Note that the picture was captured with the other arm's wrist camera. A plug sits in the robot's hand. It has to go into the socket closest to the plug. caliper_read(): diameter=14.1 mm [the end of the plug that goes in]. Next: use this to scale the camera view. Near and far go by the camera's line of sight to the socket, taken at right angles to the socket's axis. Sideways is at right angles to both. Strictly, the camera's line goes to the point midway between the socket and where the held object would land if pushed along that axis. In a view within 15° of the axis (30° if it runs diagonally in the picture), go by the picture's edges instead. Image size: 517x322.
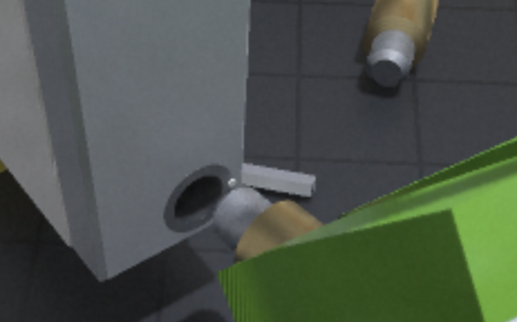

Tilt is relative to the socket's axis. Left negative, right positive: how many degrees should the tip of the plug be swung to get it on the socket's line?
7°
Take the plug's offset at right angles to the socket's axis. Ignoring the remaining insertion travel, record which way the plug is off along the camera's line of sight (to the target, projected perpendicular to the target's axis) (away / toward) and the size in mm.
Toward, 1 mm
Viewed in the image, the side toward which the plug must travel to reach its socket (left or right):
Left
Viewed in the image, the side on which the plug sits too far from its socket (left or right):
Right
